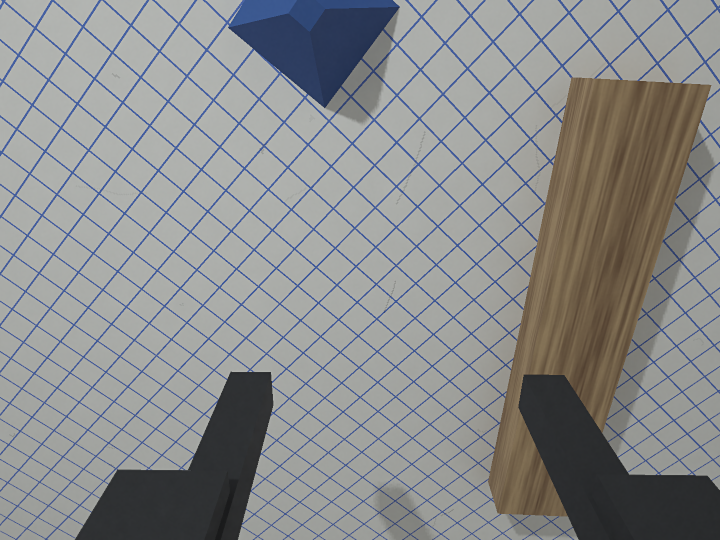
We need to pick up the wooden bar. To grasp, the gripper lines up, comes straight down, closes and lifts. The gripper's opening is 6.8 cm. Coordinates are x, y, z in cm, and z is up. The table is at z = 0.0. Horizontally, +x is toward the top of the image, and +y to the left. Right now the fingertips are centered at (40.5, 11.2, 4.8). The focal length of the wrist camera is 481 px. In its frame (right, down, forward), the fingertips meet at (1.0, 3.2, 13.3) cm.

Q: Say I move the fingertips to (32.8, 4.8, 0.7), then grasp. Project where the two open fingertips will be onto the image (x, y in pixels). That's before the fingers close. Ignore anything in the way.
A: (458, 478) and (621, 479)

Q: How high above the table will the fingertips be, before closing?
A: 0.7 cm

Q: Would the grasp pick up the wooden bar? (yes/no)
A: yes

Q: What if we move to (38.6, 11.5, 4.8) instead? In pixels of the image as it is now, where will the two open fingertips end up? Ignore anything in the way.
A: (268, 437) and (502, 439)

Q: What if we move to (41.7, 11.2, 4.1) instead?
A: (274, 334) and (517, 336)

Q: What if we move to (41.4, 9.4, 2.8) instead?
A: (342, 321) and (563, 323)

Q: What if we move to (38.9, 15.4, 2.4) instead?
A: (166, 378) and (368, 380)
